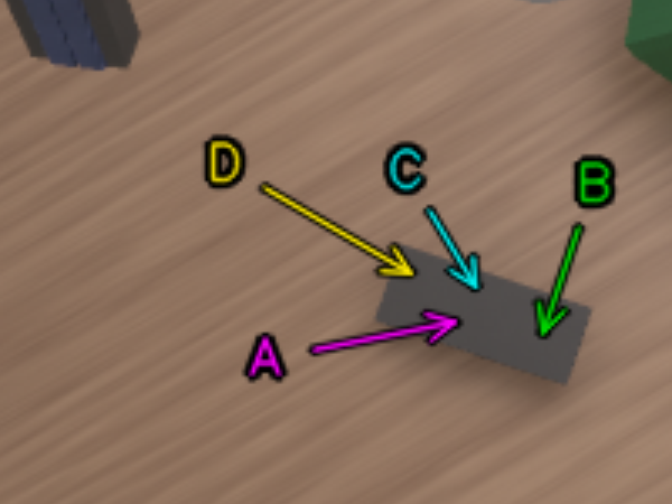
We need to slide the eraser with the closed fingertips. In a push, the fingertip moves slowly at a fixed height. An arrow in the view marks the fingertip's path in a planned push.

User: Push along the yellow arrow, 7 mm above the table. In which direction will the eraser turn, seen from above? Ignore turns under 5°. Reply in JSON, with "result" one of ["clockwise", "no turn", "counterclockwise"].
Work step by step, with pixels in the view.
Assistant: The push goes from [264, 188] to [410, 273].
In the view, it goes mostly right.
The center of mass is at [484, 315].
The push's line passes through the center of mass.
Pushing right, through the center of mass, slides it with almost no turn.
Answer: {"result": "no turn"}
